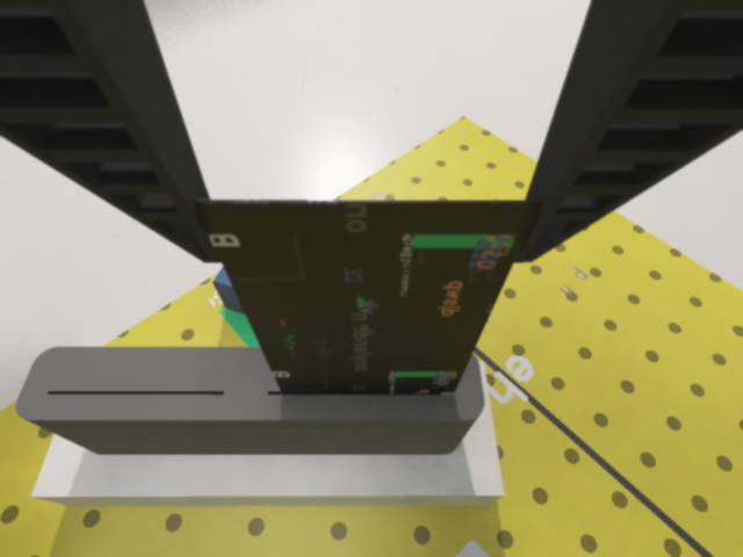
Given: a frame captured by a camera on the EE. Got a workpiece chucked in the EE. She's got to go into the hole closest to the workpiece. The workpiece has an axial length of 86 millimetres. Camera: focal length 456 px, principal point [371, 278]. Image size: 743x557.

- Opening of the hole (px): [354, 393]
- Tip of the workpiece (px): [368, 392]
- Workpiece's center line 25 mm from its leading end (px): [368, 359]
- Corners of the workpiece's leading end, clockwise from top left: [286, 390], [449, 390], [450, 393], [286, 393]
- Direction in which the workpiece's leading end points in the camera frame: [-0.01, 0.55, 0.83]
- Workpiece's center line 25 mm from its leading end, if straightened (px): [369, 359]
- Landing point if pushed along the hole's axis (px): [368, 392]
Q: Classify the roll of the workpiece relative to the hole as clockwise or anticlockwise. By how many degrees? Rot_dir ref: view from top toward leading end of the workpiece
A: 0.0°
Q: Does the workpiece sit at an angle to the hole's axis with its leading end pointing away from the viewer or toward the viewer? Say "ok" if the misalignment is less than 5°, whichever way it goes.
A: ok
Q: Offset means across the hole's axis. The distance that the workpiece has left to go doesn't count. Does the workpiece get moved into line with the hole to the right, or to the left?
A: left
